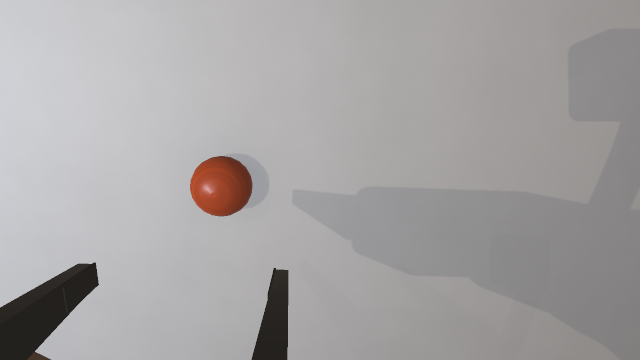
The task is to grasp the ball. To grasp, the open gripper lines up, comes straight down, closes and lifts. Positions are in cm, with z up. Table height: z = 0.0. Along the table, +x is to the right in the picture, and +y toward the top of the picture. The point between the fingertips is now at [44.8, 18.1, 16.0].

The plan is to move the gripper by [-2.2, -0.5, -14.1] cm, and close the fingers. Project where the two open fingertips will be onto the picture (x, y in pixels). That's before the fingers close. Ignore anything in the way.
[179, 182] and [266, 185]

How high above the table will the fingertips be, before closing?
1.9 cm

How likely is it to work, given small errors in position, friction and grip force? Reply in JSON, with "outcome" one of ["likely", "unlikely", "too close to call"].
{"outcome": "likely"}

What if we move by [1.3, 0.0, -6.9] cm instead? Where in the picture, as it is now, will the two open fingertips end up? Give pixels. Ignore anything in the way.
[195, 209] and [312, 212]

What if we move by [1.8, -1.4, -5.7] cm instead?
[199, 242] and [321, 245]

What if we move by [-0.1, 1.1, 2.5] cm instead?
[39, 283] and [259, 290]
